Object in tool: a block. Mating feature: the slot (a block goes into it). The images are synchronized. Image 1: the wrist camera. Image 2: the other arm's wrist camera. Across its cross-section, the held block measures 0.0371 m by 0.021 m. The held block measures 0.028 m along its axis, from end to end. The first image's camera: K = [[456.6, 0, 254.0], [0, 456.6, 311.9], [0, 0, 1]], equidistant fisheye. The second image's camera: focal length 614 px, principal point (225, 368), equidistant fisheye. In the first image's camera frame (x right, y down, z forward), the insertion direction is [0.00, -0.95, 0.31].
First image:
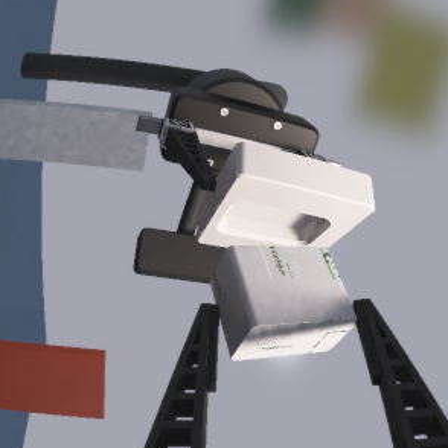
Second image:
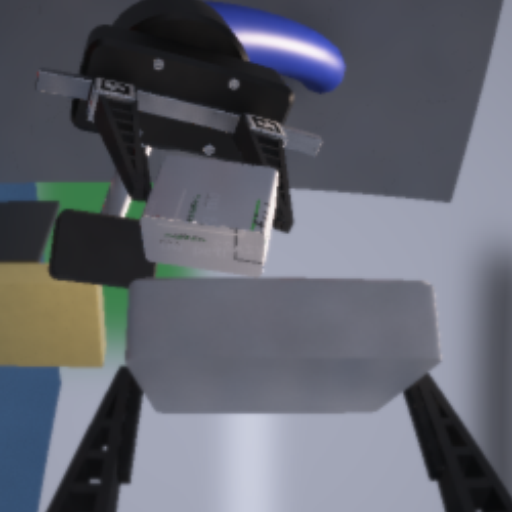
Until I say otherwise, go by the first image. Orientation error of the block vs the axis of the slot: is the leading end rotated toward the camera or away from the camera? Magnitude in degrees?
away, 10°
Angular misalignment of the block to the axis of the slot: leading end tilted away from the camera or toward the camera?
away
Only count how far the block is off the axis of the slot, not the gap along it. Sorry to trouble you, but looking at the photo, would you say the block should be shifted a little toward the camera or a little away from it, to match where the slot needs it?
away
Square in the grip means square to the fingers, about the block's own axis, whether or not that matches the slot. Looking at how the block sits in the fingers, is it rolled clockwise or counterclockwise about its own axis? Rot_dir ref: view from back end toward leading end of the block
clockwise
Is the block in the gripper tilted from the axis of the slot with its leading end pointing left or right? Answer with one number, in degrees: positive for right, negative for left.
-16
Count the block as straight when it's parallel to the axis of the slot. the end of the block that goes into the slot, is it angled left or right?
left
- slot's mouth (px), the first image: (273, 226)
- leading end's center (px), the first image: (269, 266)
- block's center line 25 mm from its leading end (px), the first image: (292, 331)
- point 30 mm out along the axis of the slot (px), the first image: (274, 291)
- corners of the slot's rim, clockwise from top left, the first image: (237, 202), (330, 222), (303, 246), (218, 230)
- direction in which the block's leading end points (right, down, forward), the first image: [-0.27, -0.84, 0.46]
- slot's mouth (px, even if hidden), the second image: (262, 322)
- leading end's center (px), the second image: (202, 247)
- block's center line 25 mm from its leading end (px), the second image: (218, 191)
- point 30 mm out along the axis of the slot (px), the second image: (259, 209)
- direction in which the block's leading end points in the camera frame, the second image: [-0.19, 0.85, -0.49]
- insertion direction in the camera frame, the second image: [0.00, 0.97, -0.24]
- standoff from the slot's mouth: 34 mm
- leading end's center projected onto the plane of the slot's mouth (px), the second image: (200, 357)
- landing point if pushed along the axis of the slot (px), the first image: (268, 181)
